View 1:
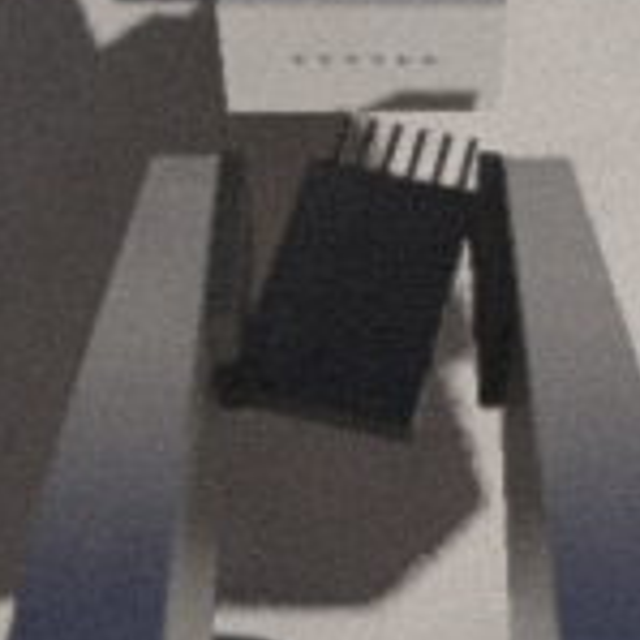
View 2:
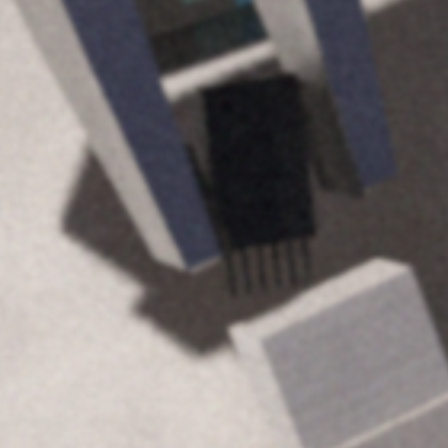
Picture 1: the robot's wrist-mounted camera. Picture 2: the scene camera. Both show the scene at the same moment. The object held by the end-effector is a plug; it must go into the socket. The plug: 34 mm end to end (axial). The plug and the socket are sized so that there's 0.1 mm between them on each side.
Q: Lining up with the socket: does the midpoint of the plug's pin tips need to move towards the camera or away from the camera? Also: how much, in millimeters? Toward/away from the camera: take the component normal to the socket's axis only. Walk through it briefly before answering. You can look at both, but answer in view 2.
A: View 2: tip at (271, 289), socket at (319, 298)
View 1: tip at (411, 128), socket at (362, 60)
Let g be the gap along the axis, d the offset away from view 2's camera, and s the offset to the right in view 2
s ≈ -6.6 mm
In view 2 it looks 4.0 mm out along the axis: 0.97 g + 0.24 d = 4.0
In view 1 it looks 6.8 mm out along the axis: 0.71 g + 0.67 d - 0.2 s = 6.8
Solving: g = 2.8 mm, d = 5.2 mm
=> Towards, 5.2 mm

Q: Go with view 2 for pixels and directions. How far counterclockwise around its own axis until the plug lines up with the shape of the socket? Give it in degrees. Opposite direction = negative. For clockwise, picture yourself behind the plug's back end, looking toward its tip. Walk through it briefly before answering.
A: Across its tip, its midline runs from (231, 296) to (310, 282)
Matched to the socket, that would run from (231, 296) to (310, 282)
So it's rolled about 0°
=> 0

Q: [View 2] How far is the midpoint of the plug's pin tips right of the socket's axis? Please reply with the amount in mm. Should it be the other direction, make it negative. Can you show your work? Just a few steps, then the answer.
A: Tip at (271, 289), socket at (319, 298)
Gap along the axis ≈ 2.9 mm
Pushed straight in, it lands at (278, 306)
Its miss has a component of 41.5 px left
Scale that way ≈ 6.33 px/mm
Offset = 41.5 / 6.33 = 6.6 mm
=> -6.6

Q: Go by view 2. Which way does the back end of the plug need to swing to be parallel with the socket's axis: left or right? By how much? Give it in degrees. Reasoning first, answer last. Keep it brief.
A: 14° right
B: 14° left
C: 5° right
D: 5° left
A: Tip at (271, 289)
30 mm back along its center line: (248, 103)
If it were straight, that would be at (203, 116)
The difference has a component of 47.0 px right
At about 6.38 px/mm, that's 47.0 / 6.38 = 7.4 mm
Its back end leans asin(7.4 / 30) = 14° that way, so its tip points left
=> B

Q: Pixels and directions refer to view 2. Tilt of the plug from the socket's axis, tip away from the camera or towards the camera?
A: Towards
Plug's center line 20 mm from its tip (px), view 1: (360, 287)
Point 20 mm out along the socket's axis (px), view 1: (362, 224)
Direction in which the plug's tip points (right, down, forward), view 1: [0.25, -0.76, 0.60]
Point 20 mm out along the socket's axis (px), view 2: (274, 182)
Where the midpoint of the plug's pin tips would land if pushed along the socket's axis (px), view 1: (410, 107)
